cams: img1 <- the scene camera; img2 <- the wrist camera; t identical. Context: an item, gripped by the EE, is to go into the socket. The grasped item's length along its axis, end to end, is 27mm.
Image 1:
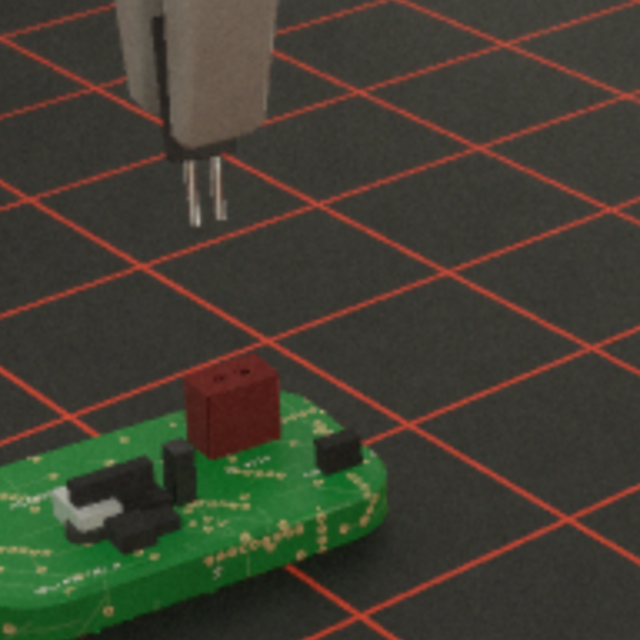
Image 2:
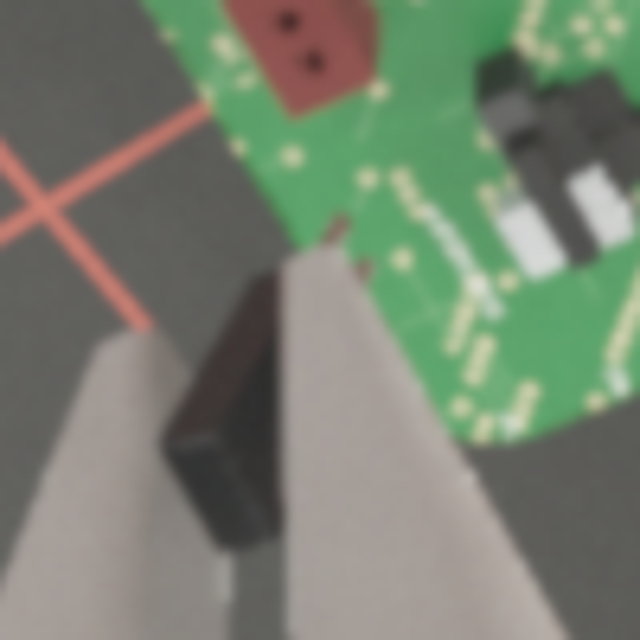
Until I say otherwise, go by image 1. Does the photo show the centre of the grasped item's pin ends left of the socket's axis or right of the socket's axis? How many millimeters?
1.9 mm left
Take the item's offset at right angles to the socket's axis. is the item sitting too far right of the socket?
no
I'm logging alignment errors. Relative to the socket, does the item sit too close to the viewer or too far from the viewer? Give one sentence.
It sits too close to the viewer.
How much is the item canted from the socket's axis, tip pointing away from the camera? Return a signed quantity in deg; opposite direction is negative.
-15.5
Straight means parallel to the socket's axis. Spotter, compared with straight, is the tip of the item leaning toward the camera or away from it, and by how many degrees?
Toward the camera, 15.5°
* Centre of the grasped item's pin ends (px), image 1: (208, 221)
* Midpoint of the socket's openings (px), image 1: (231, 374)
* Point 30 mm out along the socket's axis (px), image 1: (220, 164)
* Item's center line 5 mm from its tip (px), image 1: (204, 183)
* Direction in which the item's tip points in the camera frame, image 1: [0.10, 0.99, 0.01]
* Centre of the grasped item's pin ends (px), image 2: (354, 243)
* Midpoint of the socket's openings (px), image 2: (299, 42)
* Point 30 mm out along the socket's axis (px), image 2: (271, 265)
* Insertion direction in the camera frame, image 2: [0.07, -0.39, 0.92]
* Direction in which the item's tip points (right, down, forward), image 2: [0.33, -0.43, 0.84]
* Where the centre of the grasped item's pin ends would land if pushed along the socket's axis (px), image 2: (369, 65)
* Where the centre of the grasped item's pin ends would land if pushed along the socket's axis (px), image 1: (217, 393)
